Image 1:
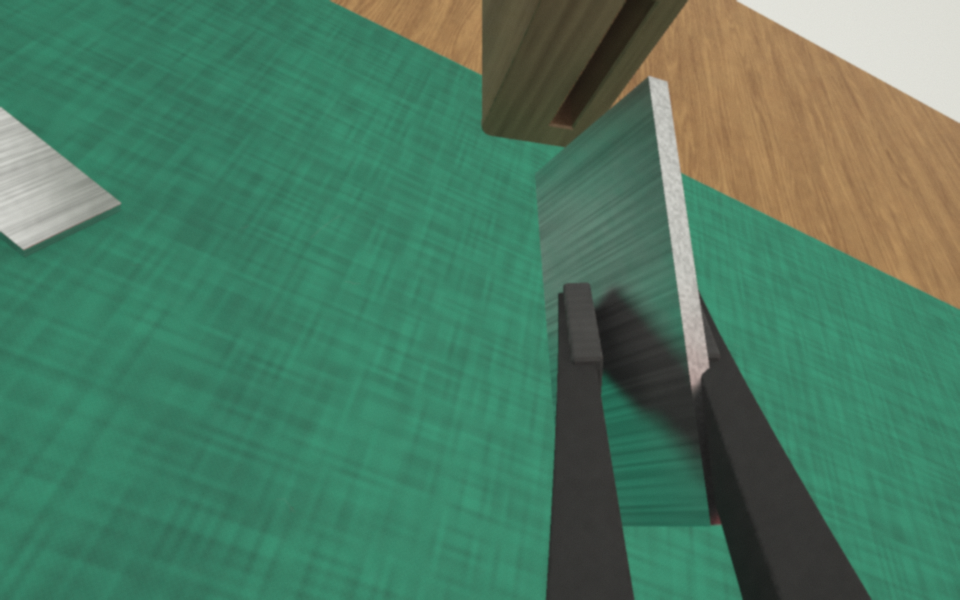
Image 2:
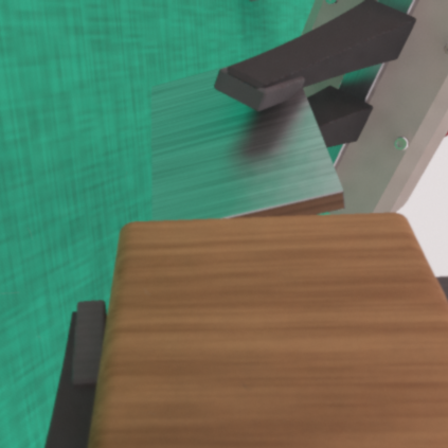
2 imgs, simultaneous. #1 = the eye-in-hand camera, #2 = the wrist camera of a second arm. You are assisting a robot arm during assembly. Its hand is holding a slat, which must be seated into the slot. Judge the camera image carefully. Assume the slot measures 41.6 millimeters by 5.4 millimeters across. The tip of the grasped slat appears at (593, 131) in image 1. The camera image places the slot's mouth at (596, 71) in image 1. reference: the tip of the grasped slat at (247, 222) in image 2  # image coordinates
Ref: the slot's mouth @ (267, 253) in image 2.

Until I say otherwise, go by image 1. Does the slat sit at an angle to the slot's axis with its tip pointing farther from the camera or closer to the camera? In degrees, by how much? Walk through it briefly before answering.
Tip at (593, 131)
50 mm back along its center line: (618, 363)
If it were straight, that would be at (608, 360)
The difference has a component of 4.2 px farther from the camera
At about 1.36 px/mm, that's 4.2 / 1.36 = 3.1 mm
Its tail end leans asin(3.1 / 50) = 4° that way, so its tip points closer to the camera
So: 4° closer

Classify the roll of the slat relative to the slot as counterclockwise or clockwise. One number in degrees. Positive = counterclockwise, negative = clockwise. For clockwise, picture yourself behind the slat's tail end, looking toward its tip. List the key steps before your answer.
Across its tip, its midline runs from (584, 129) to (602, 134)
Matched to the slot, that would run from (583, 130) to (603, 132)
So it's rolled about 12° clockwise
So: -12

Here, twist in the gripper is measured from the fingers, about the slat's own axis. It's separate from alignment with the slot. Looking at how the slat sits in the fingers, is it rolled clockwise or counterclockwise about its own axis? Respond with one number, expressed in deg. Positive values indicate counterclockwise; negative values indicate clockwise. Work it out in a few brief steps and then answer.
Across its tip, its midline runs from (584, 129) to (602, 134)
Square in the fingers, that would run from (582, 132) to (604, 131)
So it's rolled about 31° clockwise
So: -31

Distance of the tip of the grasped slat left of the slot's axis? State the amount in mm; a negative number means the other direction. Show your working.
Tip at (593, 131), slot at (596, 71)
Gap along the axis ≈ 13.1 mm
Pushed straight in, it lands at (590, 80)
Its miss has a component of 7.3 px left
Scale that way ≈ 4.71 px/mm
Offset = 7.3 / 4.71 = 1.5 mm
So: 1.5

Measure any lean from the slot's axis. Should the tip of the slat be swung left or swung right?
It should be swung right.

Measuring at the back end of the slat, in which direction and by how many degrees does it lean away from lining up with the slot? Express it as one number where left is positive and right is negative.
-2°

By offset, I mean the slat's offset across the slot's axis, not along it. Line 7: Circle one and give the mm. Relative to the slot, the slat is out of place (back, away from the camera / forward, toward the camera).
Back, away from the camera, 2.8 mm

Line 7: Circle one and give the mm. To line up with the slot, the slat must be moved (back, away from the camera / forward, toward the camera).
Forward, toward the camera, 2.8 mm
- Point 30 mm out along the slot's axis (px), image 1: (605, 195)
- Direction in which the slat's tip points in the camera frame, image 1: [-0.05, -0.96, 0.29]
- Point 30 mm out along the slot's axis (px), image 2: (256, 184)
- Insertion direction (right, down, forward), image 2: [-0.08, 0.61, -0.79]
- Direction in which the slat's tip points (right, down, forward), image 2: [-0.03, 0.65, -0.76]
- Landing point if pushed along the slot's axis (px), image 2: (251, 254)

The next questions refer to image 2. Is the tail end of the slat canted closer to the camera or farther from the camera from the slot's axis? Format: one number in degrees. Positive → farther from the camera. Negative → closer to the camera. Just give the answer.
-4

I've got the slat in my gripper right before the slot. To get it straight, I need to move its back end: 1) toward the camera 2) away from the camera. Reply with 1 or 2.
2
